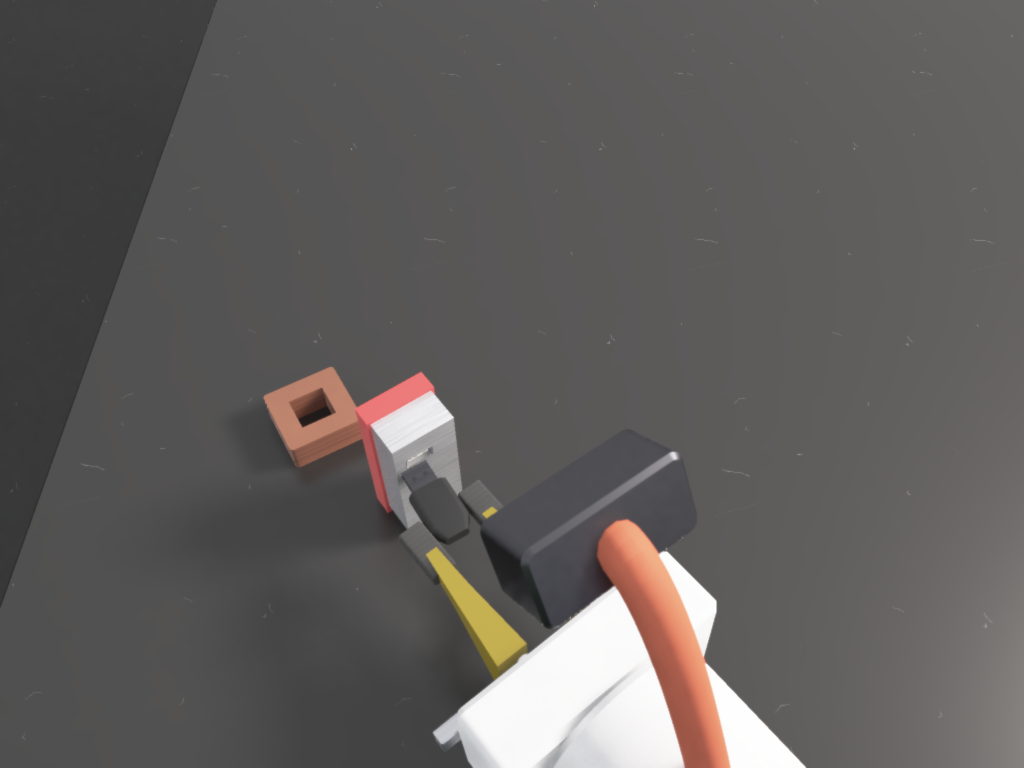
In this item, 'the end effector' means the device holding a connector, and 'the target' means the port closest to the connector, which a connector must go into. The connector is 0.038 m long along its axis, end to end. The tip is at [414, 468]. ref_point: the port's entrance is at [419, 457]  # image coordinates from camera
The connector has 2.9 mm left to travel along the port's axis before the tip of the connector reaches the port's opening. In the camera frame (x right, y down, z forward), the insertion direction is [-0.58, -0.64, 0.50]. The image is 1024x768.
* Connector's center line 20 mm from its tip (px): [436, 503]
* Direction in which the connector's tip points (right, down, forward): [-0.52, -0.68, 0.52]
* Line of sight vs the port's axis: 60 degrees
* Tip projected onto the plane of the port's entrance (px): [410, 464]
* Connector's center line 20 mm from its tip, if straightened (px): [439, 502]
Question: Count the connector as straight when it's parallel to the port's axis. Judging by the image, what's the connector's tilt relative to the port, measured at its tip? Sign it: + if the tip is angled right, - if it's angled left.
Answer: 4°
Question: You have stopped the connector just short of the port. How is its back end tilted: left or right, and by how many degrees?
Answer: Left, 4°
